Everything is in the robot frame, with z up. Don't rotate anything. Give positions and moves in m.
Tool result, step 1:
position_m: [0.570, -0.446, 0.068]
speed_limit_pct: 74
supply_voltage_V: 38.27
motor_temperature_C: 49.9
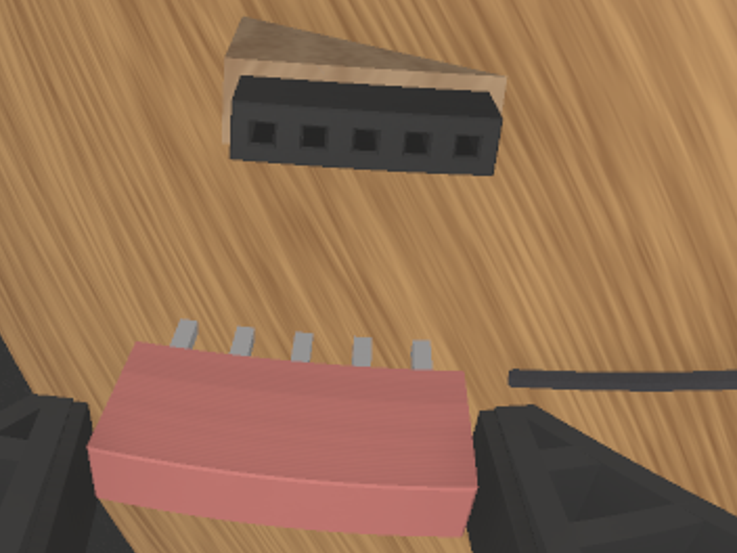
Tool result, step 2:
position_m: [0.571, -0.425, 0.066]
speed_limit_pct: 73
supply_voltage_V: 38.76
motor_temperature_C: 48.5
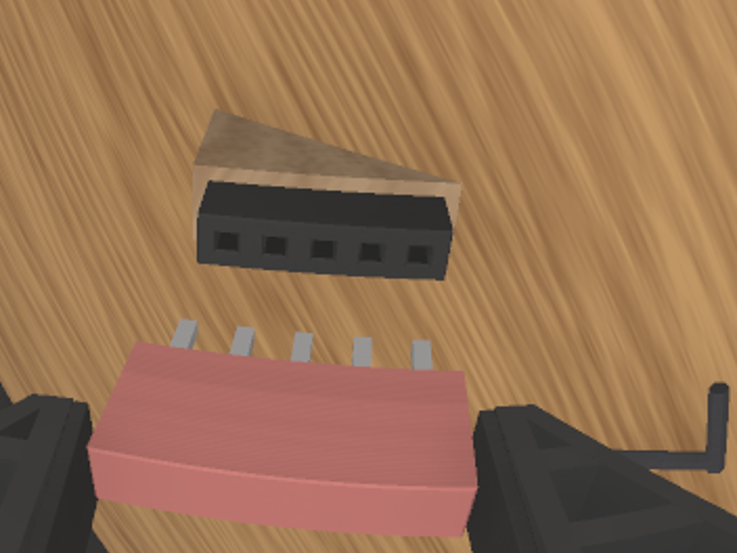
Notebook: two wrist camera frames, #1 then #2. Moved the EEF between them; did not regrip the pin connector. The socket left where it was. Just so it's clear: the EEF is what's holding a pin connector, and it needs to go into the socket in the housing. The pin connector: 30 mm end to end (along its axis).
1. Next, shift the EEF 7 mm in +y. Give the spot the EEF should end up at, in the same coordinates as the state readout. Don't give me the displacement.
[0.571, -0.418, 0.066]

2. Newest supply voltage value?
38.76 V
